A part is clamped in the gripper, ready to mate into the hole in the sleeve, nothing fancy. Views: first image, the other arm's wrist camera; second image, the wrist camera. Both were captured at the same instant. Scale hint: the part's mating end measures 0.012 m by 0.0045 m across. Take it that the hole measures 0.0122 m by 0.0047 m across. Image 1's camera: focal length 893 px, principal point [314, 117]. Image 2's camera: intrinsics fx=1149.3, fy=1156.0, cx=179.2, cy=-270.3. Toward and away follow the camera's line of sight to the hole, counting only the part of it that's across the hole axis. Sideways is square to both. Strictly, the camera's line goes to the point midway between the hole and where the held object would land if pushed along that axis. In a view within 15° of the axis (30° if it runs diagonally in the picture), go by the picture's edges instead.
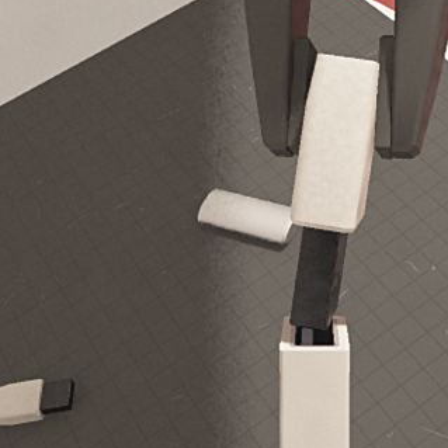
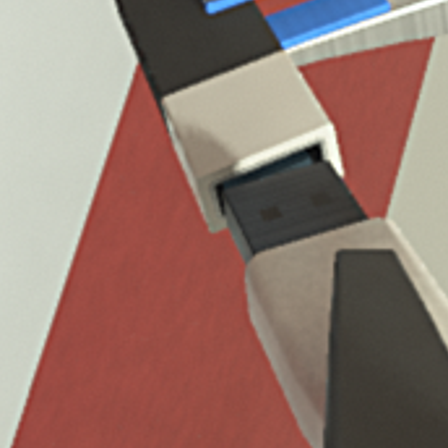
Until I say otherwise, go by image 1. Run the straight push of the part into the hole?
No. Tilt the part's rear end 8° to the left, pivoting on its leading end. Roll it 8° anticlockwise, as seen from its rear end. Then push it straight in.

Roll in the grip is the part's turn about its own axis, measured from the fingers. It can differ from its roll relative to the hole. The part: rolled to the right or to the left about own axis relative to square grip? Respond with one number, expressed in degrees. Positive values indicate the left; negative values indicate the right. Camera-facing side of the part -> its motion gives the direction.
-5
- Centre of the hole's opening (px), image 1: [314, 332]
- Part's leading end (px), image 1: [314, 316]
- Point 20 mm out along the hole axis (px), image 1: [314, 170]
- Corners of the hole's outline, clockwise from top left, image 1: [296, 319], [332, 319], [334, 346], [294, 346]
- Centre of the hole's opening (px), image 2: [271, 178]
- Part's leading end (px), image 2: [278, 192]
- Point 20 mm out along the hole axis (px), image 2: [351, 333]
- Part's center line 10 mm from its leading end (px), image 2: [313, 254]
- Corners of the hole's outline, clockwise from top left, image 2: [213, 184], [320, 140], [327, 173], [222, 217]
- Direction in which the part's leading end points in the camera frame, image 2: [-0.26, -0.22, 0.94]
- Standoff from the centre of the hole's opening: 0.19 cm
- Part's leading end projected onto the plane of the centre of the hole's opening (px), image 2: [271, 179]
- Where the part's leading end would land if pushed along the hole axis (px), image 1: [314, 332]

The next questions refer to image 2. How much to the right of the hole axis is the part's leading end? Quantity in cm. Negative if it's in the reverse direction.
0.00
